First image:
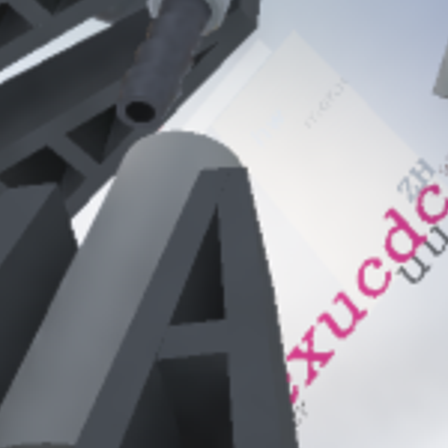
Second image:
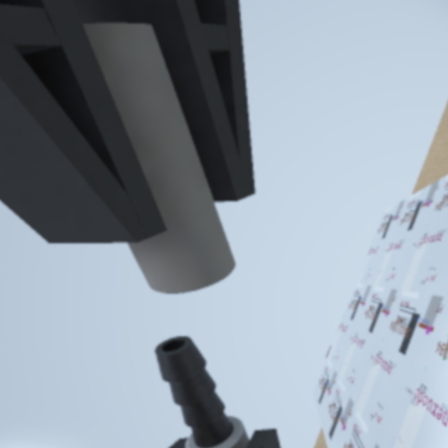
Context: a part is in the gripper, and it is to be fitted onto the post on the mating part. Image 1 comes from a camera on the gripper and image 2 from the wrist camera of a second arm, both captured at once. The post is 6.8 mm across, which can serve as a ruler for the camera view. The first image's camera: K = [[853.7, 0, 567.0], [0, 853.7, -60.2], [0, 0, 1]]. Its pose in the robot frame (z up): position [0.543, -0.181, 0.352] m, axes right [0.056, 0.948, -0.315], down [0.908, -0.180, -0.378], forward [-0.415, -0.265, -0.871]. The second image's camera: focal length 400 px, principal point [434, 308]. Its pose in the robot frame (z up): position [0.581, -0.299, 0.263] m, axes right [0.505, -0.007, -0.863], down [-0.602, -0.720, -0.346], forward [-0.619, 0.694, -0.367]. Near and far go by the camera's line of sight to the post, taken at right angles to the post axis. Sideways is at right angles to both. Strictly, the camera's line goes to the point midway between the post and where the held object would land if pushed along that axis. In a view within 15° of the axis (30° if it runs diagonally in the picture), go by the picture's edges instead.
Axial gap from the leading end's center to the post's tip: 9.3 mm
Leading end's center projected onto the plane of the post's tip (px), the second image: [212, 322]
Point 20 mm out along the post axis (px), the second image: [118, 225]
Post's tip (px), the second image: [173, 345]
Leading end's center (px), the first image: [186, 171]
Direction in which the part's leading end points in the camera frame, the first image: [-0.08, -0.51, 0.86]
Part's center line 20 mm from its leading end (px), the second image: [138, 143]
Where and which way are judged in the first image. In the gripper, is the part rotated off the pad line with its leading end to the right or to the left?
Right
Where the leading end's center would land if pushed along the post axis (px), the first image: [206, 113]
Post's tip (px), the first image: [140, 112]
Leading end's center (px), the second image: [194, 274]
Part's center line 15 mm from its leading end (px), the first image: [138, 289]
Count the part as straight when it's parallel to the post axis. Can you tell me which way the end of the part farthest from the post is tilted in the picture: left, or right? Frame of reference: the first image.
Left
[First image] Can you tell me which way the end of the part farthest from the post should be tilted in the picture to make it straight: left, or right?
Right
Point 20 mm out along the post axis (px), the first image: [77, 251]
